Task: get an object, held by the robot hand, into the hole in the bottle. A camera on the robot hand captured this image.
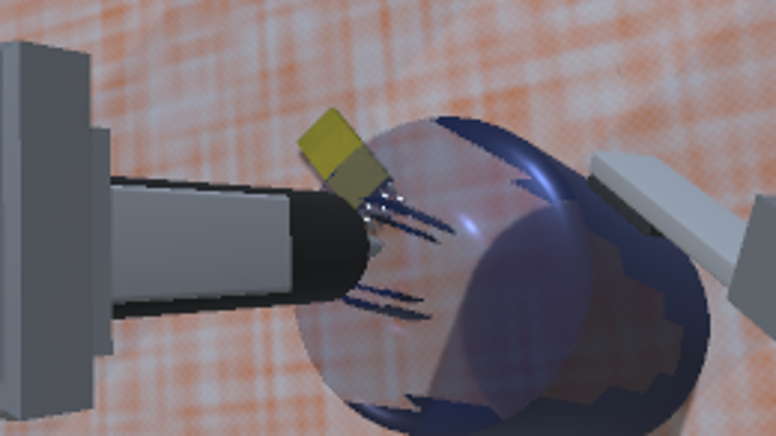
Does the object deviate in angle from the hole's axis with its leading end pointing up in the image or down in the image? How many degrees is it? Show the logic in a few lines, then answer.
Leading end at (377, 246)
20 mm back along its center line: (314, 246)
If it were straight, that would be at (313, 224)
The difference has a component of 20.9 px down in the image
At about 7.25 px/mm, that's 20.9 / 7.25 = 2.9 mm
Its tail end leans asin(2.9 / 20) = 8° that way, so its leading end points up in the image
=> Up, 8 degrees
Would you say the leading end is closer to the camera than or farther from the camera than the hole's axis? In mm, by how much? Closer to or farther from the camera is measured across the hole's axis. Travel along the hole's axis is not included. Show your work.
Leading end at (377, 246), hole at (367, 251)
Gap along the axis ≈ 14.8 mm
Pushed straight in, it lands at (418, 260)
Its miss has a component of 51.1 px closer to the camera
Scale that way ≈ 5.58 px/mm
Offset = 51.1 / 5.58 = 9.2 mm
=> Closer, 9.2 mm
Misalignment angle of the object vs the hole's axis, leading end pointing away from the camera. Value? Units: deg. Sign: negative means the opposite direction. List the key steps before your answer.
Leading end at (377, 246)
20 mm back along its center line: (314, 246)
If it were straight, that would be at (313, 224)
The difference has a component of 7.3 px closer to the camera
At about 6.28 px/mm, that's 7.3 / 6.28 = 1.2 mm
Its tail end leans asin(1.2 / 20) = 3° that way, so its leading end points farther from the camera
=> 3
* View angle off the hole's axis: 28 degrees
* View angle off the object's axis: 26 degrees
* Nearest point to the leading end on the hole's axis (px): (324, 237)
